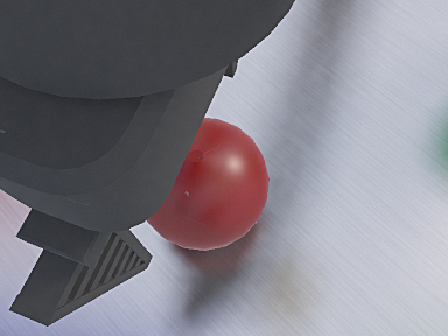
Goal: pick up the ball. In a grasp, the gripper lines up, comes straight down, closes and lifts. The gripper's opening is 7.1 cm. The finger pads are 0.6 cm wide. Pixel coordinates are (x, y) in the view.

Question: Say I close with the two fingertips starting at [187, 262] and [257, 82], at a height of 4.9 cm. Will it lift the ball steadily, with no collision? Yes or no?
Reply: No
